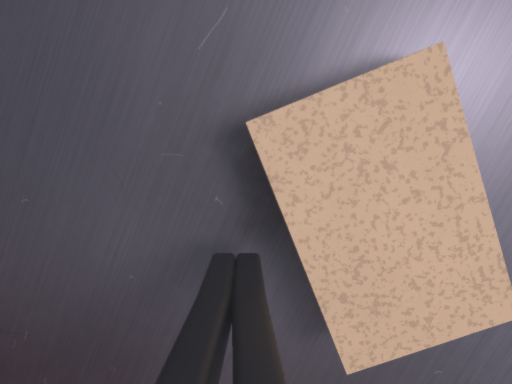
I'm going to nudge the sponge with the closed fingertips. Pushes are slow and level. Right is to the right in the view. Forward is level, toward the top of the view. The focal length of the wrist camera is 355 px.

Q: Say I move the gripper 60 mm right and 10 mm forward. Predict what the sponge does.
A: It slides, and turns counterclockwise by about 20° (seen from above).
